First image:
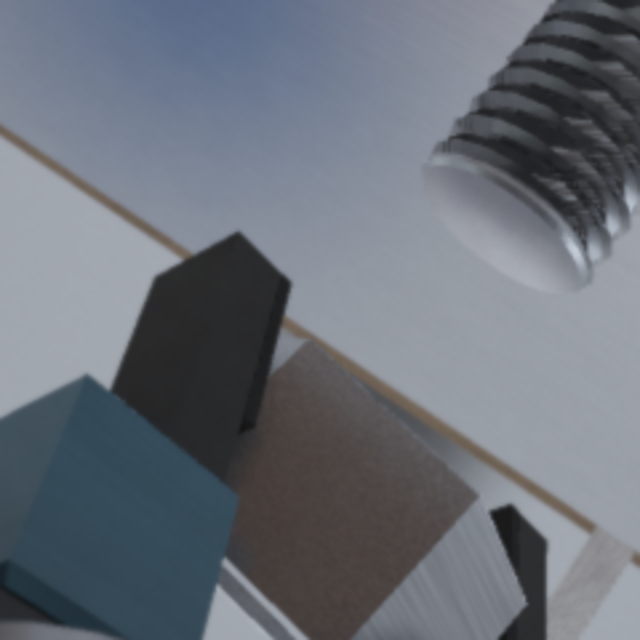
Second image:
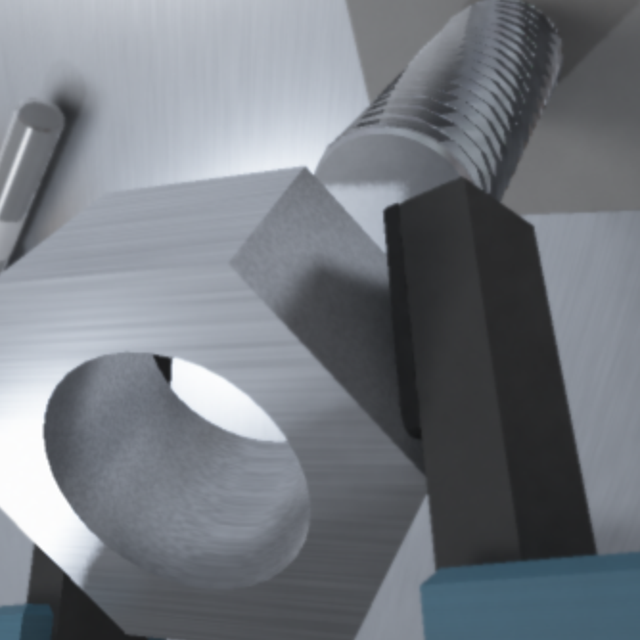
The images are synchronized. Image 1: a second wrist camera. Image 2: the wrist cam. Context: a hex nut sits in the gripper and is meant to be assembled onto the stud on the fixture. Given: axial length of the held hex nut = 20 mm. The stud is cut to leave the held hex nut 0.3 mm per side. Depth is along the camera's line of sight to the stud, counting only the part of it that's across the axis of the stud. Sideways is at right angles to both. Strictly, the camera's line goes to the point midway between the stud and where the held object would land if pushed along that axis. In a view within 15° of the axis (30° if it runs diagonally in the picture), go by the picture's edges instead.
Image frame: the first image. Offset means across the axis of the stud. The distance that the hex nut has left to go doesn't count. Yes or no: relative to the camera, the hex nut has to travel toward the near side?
Yes
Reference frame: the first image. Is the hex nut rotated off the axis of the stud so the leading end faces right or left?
Right
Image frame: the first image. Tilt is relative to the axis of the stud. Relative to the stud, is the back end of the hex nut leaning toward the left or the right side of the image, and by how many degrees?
Toward the left side, 7.0 degrees
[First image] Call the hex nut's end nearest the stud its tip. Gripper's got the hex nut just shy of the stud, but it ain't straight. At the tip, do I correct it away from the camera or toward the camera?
Toward
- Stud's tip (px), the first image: (499, 231)
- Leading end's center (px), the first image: (377, 463)
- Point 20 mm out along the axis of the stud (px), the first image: (395, 368)
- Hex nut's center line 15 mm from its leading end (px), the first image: (281, 562)
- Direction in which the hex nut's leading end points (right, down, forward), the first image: [0.66, -0.66, 0.35]
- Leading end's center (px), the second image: (250, 346)
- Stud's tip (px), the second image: (391, 211)
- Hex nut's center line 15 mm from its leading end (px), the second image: (194, 436)
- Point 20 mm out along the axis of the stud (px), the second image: (333, 293)
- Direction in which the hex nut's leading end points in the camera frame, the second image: [0.33, -0.38, 0.86]
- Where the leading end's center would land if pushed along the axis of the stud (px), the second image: (347, 221)
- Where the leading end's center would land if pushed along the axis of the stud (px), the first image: (523, 267)
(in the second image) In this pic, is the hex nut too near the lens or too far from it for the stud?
Too far
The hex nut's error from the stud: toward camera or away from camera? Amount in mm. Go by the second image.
Away from camera, 5.4 mm.
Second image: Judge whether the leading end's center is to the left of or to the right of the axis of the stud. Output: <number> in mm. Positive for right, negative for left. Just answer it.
-3.8
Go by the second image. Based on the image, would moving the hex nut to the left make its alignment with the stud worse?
Yes
